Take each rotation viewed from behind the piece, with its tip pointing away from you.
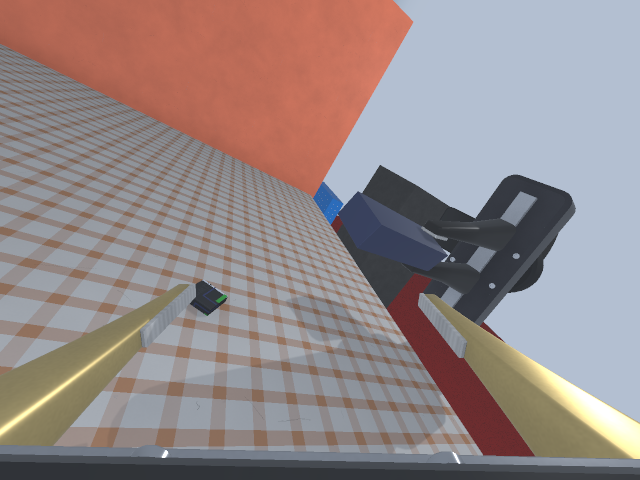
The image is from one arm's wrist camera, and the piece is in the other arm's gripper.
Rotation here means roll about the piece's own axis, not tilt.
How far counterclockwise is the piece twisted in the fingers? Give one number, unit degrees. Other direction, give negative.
15

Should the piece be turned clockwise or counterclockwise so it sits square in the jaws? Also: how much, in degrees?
15° clockwise

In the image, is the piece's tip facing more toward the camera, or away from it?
Toward
